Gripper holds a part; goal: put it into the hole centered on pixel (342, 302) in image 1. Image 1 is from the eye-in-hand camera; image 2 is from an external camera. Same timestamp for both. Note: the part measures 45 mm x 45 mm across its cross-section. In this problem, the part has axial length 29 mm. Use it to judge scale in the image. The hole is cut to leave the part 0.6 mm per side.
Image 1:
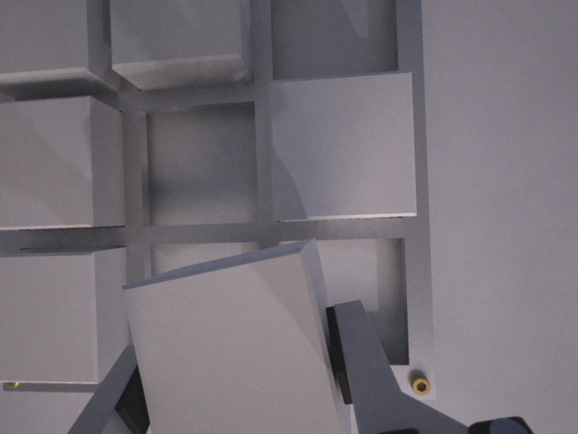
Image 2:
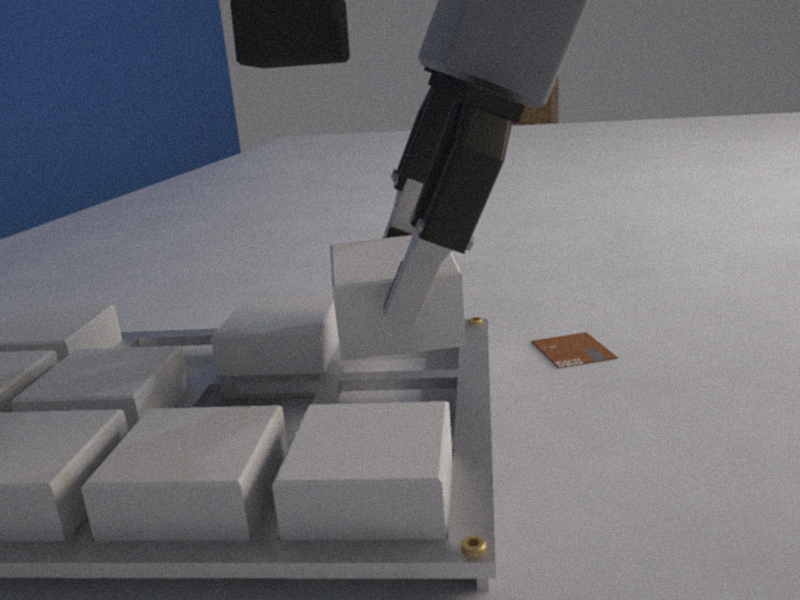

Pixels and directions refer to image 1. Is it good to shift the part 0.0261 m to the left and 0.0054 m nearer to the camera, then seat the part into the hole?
No. That move goes the wrong way. Swing the part's tail end 4° to the right, pivoting on its leading end. Turn it 11° clockwise, as seen from its tail end. Move the part 0.0261 m to the right and 0.0054 m nearer to the camera. Then guide it straight in.
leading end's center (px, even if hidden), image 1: (262, 322)
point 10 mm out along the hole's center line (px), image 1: (344, 310)
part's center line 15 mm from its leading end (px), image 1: (247, 341)
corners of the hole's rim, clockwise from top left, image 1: (278, 241), (404, 237), (409, 365), (282, 364)
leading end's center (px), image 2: (397, 328)
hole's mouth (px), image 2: (405, 348)
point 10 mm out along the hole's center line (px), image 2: (403, 326)
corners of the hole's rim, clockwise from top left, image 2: (360, 330), (460, 326), (458, 369), (343, 372)
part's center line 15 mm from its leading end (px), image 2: (394, 292)
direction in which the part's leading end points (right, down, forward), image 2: [0.08, 0.91, 0.40]
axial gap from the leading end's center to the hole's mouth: 0.0198 m
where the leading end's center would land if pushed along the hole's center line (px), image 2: (401, 374)
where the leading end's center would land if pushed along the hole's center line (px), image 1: (271, 305)

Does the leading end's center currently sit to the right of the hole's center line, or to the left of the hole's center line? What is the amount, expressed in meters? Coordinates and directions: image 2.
0.0024 m left

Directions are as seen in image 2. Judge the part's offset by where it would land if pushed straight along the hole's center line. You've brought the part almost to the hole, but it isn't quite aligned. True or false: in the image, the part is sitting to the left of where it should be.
True
